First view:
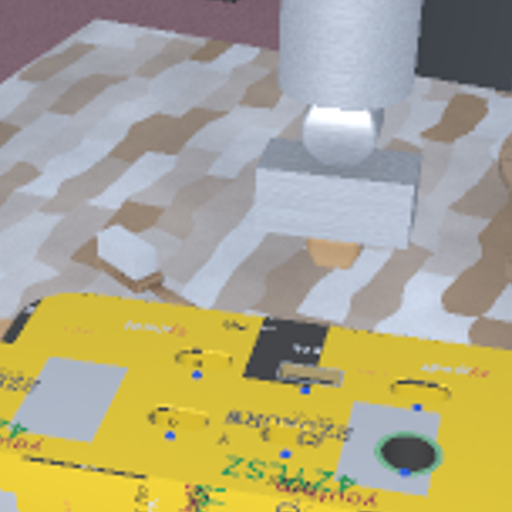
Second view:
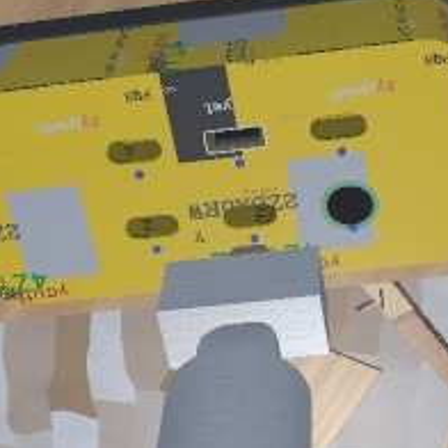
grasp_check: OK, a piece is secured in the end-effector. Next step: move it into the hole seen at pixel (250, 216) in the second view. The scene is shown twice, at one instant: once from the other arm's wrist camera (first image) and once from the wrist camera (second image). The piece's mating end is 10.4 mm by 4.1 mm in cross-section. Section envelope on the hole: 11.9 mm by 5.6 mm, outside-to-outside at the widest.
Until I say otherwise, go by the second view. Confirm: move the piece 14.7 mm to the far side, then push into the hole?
Yes. It's already straight, so go ahead.
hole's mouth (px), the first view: (291, 435)
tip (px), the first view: (332, 263)
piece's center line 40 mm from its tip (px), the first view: (347, 51)
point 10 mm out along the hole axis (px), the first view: (293, 393)
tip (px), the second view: (249, 251)
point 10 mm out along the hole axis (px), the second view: (247, 245)
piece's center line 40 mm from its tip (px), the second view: (236, 431)
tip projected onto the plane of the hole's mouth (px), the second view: (256, 160)
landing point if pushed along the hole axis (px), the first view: (323, 393)
